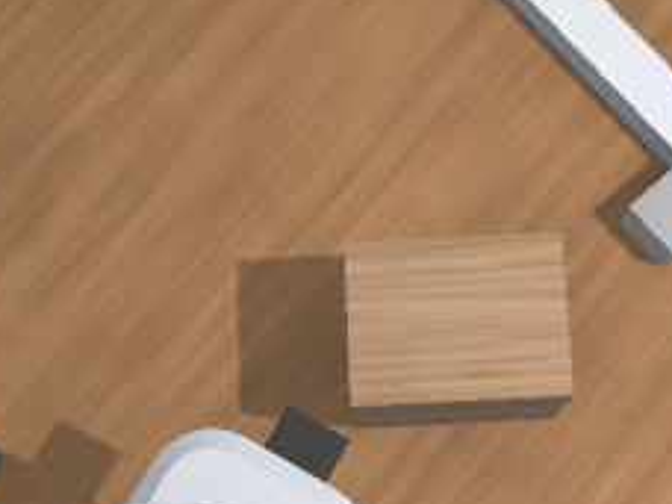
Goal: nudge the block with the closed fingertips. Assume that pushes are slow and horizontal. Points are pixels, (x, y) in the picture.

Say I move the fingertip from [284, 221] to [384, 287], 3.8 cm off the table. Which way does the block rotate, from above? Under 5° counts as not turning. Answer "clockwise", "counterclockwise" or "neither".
neither
